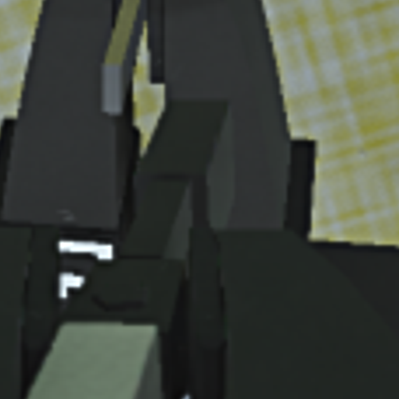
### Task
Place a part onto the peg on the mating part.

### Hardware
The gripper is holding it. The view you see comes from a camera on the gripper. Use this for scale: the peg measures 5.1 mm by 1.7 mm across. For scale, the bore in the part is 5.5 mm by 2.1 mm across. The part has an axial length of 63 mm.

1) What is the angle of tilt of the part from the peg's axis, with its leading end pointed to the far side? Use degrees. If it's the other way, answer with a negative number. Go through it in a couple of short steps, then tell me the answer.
If it were straight, the part would be seen about 31° from end-on
It's seen about 20° from end-on
Its tail end leans 31 - 20 = 11° to the near side, so its leading end points to the far side
Final answer: 11

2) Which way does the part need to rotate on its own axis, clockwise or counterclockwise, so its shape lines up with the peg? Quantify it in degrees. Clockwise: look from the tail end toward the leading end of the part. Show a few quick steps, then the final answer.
Across its leading end, its midline runs from (168, 148) to (233, 148)
Matched to the peg, that would run from (168, 145) to (233, 151)
So it's rolled about 6° counterclockwise
Final answer: Clockwise, 6°

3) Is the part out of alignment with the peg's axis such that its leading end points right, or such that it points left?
Right
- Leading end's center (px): (200, 148)
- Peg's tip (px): (112, 89)
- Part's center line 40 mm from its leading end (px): (133, 339)
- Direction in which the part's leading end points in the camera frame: [0.12, -0.36, 0.92]
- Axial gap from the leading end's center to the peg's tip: 9.0 mm
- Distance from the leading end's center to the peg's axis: 9.2 mm
